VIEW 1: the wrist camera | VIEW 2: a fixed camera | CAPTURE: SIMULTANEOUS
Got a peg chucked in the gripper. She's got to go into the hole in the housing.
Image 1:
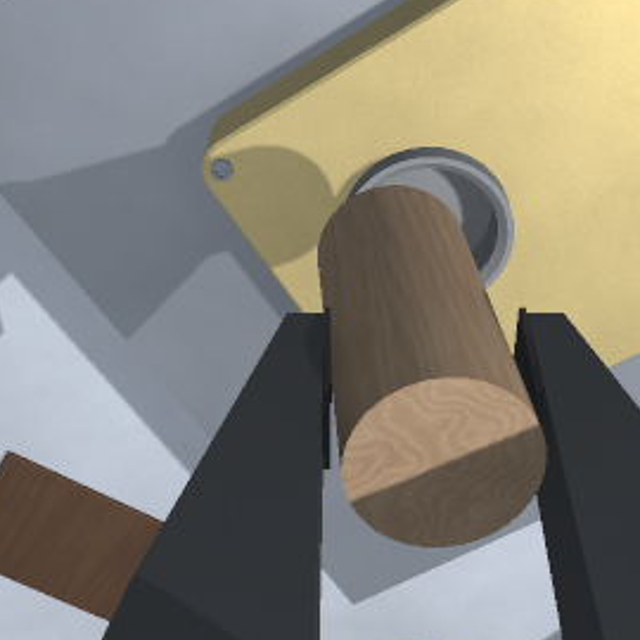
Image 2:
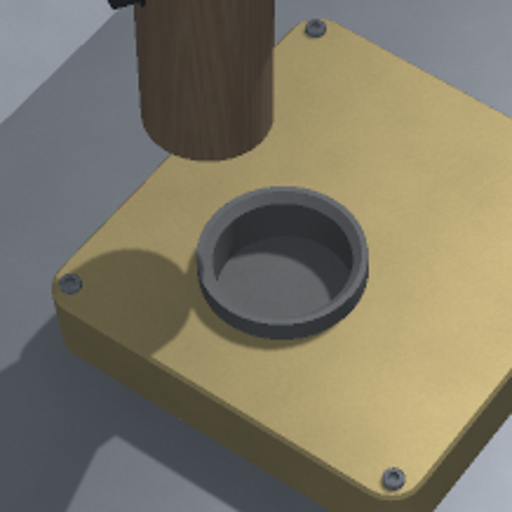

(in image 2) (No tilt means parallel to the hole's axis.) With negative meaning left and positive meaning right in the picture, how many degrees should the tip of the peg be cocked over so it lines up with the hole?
3°

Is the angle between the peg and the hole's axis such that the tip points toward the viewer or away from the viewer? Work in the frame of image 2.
Toward

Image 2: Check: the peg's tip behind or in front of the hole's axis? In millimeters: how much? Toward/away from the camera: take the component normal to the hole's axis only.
10.9 mm behind
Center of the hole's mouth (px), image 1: (427, 237)
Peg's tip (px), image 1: (391, 254)
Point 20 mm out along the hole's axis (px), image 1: (433, 281)
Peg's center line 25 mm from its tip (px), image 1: (406, 316)
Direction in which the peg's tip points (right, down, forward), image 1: [-0.07, -0.47, 0.88]
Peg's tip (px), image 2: (207, 113)
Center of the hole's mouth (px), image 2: (282, 254)
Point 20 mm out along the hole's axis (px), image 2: (278, 196)
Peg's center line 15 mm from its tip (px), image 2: (205, 59)
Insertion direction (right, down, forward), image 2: [-0.04, 0.48, 0.87]
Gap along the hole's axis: 35.5 mm
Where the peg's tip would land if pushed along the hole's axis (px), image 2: (218, 219)
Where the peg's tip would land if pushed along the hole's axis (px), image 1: (385, 177)
